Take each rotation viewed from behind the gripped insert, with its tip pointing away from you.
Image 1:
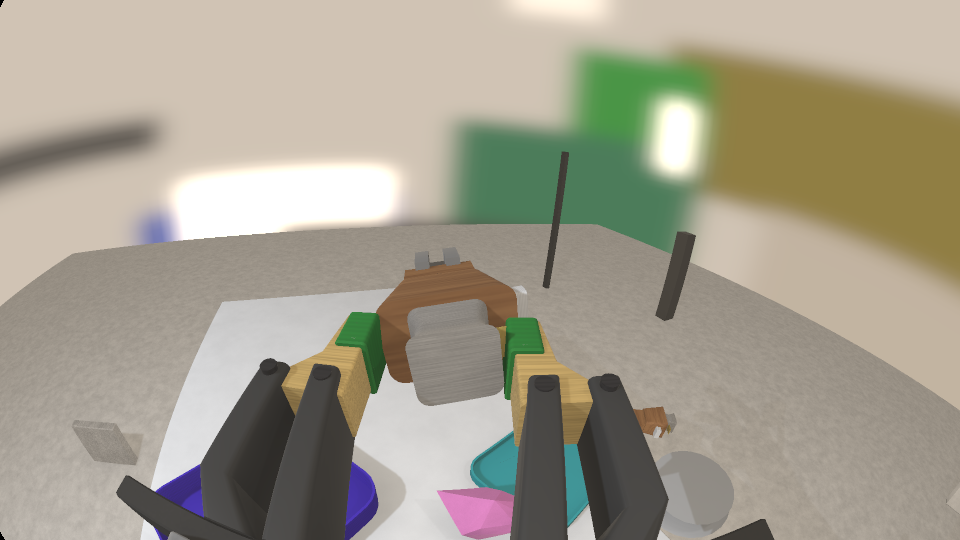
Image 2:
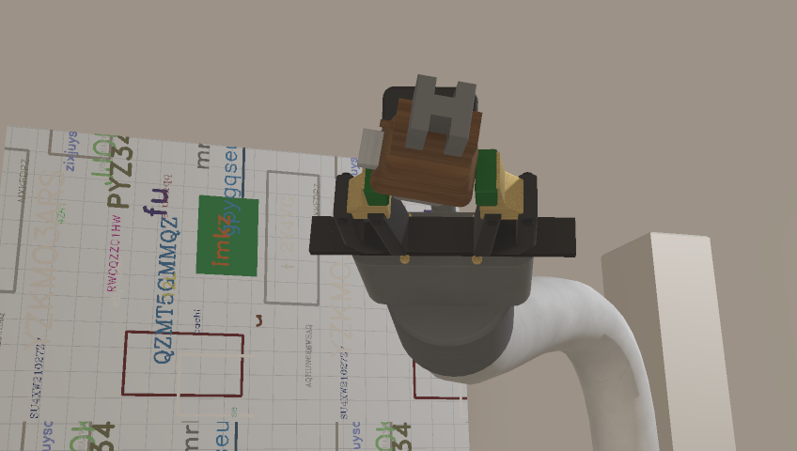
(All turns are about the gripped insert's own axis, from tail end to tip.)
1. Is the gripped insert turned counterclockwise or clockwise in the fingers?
Counterclockwise
